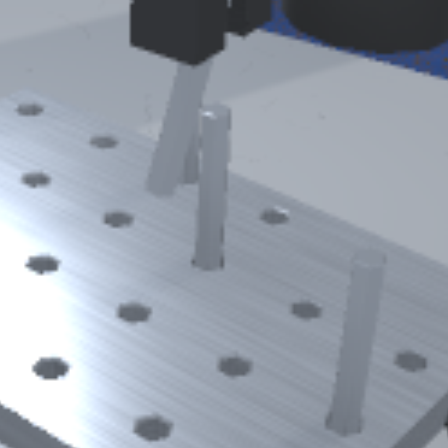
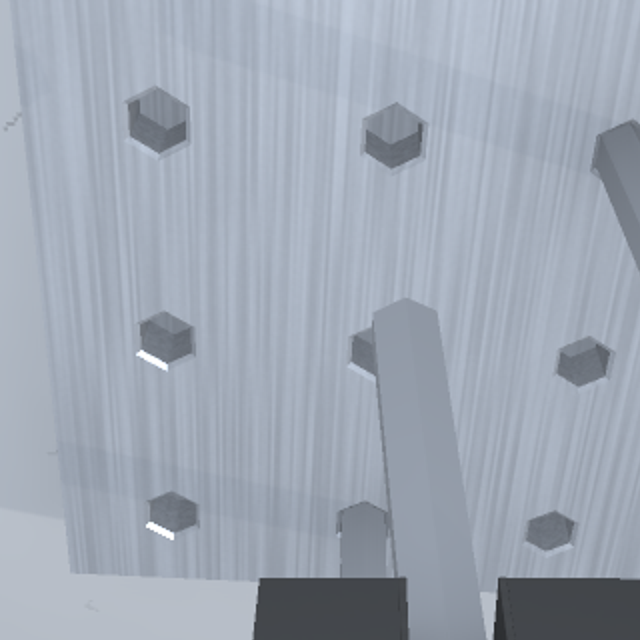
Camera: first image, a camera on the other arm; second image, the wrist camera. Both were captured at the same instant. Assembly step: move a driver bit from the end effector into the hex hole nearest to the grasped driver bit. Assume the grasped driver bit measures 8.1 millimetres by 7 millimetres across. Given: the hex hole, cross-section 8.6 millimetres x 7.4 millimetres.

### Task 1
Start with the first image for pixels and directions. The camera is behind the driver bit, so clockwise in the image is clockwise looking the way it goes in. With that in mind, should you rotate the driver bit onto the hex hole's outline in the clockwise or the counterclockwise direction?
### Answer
Rotate it in the clockwise direction.

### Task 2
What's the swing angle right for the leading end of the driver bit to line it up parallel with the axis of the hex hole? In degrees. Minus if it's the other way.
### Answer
12

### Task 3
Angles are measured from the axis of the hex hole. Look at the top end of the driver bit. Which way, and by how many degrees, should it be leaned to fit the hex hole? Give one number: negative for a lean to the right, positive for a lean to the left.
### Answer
+12°

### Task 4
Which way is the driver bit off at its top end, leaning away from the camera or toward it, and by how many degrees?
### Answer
Toward the camera, 4°

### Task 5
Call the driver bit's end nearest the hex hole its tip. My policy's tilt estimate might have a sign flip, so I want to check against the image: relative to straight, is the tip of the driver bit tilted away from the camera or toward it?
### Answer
The tip is tilted away from the camera.

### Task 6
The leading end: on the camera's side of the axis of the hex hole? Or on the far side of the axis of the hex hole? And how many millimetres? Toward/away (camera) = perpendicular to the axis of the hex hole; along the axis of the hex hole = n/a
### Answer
camera's side, 3 mm

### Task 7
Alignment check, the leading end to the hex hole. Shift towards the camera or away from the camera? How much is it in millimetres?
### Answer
away, 3 mm

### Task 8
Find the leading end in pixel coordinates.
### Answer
(159,189)

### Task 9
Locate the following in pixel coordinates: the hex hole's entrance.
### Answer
(134,312)

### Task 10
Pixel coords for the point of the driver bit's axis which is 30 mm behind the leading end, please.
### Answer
(190,84)

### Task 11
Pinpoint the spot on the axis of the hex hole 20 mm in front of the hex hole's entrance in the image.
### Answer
(136,246)

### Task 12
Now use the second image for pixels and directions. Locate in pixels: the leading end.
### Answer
(404,323)

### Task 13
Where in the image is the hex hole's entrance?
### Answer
(393,140)

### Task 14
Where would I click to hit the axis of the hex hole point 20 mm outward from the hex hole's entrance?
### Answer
(397,200)

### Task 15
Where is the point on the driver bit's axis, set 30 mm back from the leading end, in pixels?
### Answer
(429,535)

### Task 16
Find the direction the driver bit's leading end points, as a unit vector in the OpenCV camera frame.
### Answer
[-0.07, -0.75, 0.66]

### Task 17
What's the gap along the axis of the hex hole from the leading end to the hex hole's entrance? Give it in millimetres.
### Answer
39 mm

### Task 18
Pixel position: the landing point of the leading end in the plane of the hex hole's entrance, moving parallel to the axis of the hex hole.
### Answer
(396,184)

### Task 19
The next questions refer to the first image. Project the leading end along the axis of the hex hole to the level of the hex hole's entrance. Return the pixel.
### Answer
(154,320)

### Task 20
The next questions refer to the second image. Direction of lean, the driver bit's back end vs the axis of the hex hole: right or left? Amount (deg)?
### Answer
right, 2 deg

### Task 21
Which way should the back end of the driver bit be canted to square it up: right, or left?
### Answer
It should be canted left.
